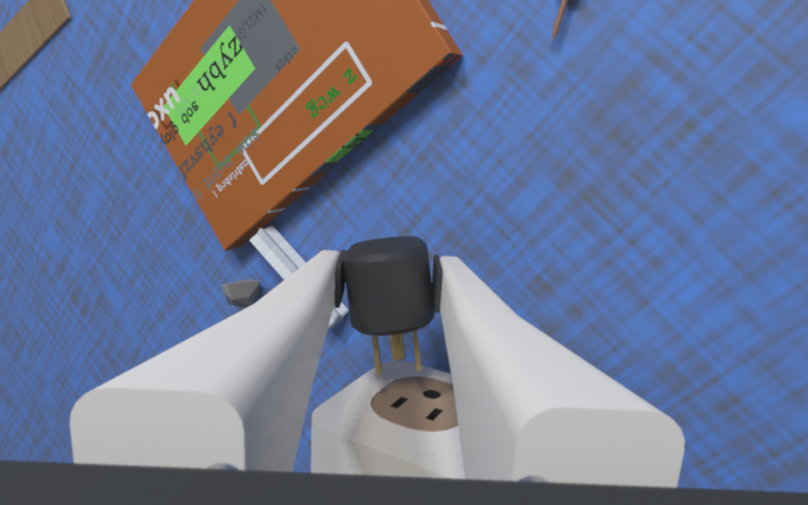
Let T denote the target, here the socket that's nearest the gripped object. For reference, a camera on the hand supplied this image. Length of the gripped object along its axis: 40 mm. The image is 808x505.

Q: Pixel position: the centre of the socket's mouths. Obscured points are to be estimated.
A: (423, 401)

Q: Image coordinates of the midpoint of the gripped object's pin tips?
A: (399, 364)

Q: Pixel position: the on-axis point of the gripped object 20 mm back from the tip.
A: (392, 305)

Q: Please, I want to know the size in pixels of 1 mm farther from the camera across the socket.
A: 1.5

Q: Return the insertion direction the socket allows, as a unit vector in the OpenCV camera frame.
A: [-0.05, 0.96, 0.26]

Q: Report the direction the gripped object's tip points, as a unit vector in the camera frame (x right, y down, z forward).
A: [0.11, 0.98, 0.16]

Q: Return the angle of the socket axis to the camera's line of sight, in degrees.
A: 61

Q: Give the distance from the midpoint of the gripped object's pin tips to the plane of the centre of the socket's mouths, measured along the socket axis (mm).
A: 11.0

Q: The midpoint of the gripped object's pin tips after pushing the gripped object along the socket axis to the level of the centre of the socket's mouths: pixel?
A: (397, 395)

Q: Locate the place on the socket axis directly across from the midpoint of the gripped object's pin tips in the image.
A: (425, 370)

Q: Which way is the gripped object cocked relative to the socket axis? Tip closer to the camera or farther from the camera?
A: closer

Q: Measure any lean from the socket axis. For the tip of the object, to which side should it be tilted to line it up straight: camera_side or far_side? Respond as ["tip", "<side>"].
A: ["tip", "far_side"]

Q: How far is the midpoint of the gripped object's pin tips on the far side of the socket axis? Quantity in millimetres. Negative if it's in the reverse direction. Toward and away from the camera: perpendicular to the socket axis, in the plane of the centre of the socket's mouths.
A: 3.1

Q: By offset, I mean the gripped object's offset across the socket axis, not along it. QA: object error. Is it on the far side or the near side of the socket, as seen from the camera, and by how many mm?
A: Far side, 3.1 mm

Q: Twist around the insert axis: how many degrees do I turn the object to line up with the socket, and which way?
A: 30°, clockwise

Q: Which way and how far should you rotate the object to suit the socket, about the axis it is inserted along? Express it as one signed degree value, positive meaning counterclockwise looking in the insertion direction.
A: -30°

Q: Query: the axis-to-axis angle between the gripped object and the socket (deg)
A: 11
